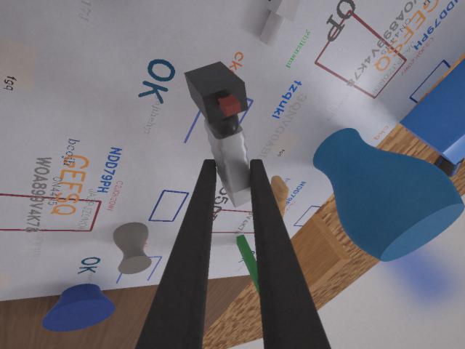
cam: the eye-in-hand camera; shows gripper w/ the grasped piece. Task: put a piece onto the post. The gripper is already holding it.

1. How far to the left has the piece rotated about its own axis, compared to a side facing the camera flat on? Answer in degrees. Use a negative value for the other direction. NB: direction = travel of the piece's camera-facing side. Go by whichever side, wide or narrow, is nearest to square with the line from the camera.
-14
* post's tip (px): (280, 182)
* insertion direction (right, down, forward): [0.01, 0.70, 0.71]
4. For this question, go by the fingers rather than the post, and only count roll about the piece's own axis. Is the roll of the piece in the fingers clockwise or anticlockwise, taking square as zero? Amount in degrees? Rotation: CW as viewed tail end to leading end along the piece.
23° anticlockwise
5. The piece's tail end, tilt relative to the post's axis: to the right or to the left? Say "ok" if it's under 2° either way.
left
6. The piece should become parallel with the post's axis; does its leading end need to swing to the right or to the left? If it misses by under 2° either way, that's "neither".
left
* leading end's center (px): (237, 192)
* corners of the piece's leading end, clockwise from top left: (221, 184), (239, 177), (254, 199), (234, 208)
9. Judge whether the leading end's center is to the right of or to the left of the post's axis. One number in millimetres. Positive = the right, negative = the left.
-21.9
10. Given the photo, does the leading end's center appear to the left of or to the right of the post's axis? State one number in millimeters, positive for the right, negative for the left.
-21.9
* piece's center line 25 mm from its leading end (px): (229, 154)
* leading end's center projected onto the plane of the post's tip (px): (237, 195)
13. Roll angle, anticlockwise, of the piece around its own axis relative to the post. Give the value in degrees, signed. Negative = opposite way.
2
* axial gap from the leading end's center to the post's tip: 3.0 mm
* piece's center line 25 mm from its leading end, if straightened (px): (237, 155)
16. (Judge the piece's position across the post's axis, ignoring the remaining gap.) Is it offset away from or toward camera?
Toward
